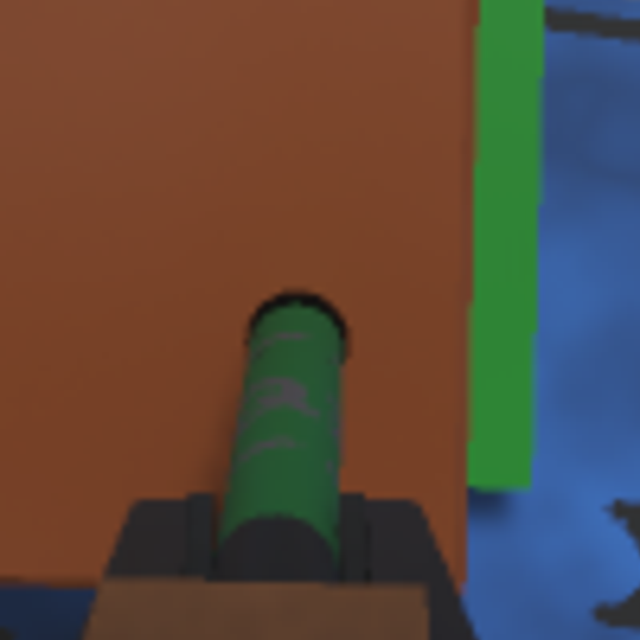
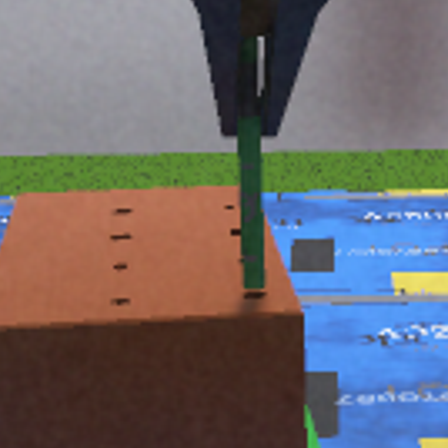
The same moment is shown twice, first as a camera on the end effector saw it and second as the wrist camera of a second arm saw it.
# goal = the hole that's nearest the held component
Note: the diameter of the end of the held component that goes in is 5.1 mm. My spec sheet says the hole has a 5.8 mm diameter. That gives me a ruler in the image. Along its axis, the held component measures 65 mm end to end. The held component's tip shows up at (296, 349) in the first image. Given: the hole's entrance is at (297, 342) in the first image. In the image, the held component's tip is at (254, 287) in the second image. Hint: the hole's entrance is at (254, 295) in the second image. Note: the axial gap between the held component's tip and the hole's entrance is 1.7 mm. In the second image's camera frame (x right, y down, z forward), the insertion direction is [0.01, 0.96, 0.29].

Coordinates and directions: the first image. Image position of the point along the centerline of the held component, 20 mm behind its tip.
(287, 450)
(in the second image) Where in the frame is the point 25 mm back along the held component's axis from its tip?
(250, 177)
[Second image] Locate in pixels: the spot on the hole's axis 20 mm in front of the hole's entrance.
(251, 207)
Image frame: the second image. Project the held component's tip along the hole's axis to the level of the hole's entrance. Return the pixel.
(254, 295)
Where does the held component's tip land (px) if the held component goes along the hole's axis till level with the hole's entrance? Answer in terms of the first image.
(296, 342)
